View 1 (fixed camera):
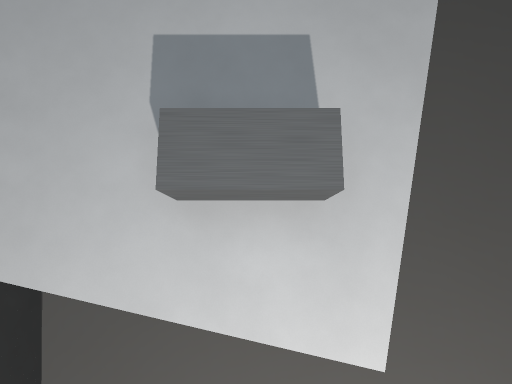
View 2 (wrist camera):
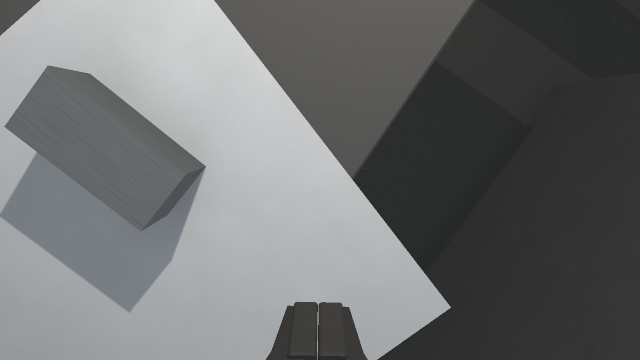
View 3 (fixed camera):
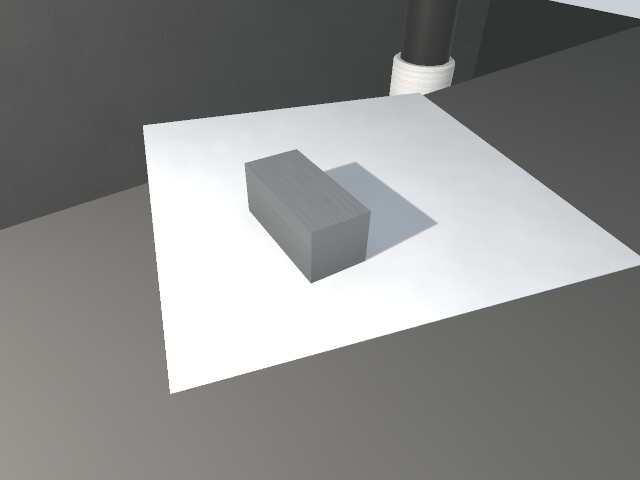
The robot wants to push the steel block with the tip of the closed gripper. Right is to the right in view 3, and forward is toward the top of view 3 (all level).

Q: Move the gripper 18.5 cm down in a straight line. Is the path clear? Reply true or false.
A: true
